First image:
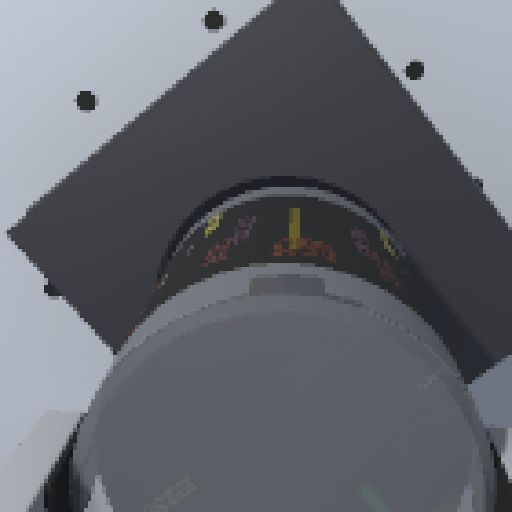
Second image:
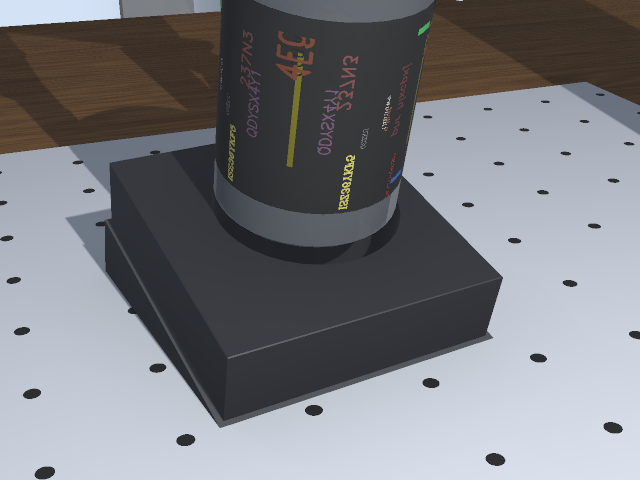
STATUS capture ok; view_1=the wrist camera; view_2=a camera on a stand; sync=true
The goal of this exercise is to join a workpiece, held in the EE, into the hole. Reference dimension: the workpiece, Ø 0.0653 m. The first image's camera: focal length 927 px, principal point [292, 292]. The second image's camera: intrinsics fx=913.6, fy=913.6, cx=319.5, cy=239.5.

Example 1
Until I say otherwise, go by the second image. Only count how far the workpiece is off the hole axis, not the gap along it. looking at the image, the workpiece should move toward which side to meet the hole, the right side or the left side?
the right side
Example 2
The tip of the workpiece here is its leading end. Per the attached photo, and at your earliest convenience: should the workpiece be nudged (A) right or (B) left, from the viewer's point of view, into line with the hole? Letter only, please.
A
